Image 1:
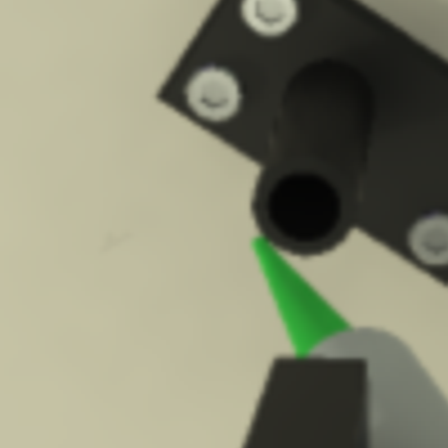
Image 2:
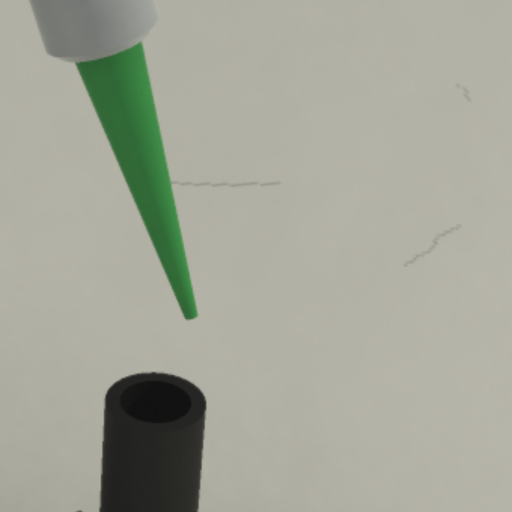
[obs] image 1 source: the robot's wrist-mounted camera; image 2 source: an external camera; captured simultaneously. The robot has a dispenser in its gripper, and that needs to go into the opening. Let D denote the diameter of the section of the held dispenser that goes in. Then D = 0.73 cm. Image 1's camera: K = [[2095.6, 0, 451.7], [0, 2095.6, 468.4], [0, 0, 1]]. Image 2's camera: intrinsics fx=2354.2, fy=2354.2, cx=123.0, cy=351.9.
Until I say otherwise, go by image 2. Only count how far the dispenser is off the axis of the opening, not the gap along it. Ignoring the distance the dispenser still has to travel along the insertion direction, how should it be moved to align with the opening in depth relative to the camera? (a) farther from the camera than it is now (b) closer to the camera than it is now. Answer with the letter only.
a

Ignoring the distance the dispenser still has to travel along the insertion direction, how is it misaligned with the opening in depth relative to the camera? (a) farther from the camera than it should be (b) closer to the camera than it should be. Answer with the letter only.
b

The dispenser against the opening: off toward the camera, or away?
toward the camera

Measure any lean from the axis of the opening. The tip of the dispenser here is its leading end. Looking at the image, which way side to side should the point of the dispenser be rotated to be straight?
Left

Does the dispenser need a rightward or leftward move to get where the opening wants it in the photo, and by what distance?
Leftward, 3.2 mm

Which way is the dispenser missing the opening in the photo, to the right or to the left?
It's missing it to the right.

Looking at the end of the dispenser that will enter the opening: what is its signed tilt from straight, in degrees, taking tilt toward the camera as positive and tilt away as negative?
8°

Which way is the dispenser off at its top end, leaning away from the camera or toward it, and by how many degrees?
Away from the camera, 8°
